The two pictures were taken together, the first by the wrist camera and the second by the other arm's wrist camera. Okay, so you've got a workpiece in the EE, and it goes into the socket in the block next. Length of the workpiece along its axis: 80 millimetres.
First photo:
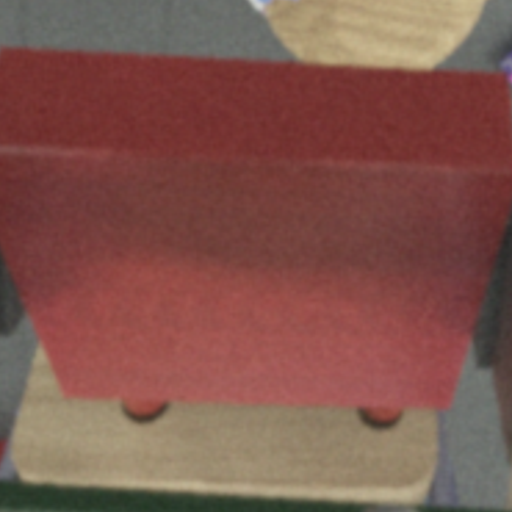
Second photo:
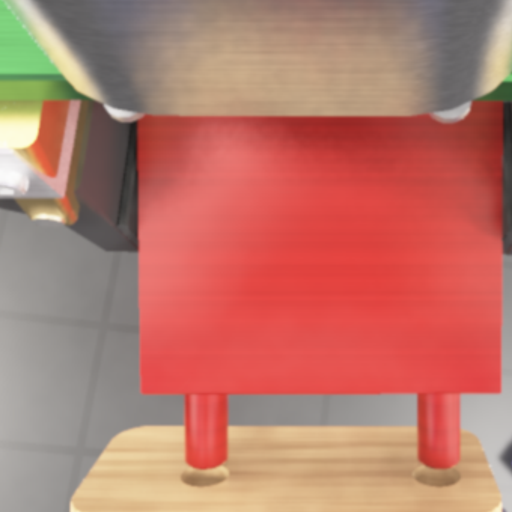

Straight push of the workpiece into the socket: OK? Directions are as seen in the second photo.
Yes. It's lined up and straight, so slide it straight in.

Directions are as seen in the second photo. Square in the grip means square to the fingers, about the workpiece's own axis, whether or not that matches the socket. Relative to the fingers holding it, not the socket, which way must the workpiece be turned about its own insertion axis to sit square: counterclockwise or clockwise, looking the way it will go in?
Clockwise

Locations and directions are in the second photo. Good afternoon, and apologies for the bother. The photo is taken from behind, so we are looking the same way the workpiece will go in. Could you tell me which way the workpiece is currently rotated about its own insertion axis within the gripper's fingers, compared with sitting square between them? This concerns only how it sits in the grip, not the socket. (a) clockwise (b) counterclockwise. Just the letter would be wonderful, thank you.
b
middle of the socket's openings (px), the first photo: (264, 403)
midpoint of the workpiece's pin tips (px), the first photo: (265, 397)
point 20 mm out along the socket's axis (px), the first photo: (261, 351)
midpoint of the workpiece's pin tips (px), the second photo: (322, 460)
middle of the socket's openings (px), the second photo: (320, 475)
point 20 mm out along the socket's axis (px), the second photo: (320, 364)
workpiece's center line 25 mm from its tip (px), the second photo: (322, 323)
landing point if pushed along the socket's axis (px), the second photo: (322, 475)
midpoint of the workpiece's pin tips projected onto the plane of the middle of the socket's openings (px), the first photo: (266, 403)

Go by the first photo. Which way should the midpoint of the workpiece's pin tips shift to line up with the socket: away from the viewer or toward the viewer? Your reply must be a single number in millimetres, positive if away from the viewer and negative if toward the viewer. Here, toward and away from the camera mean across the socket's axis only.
0.0
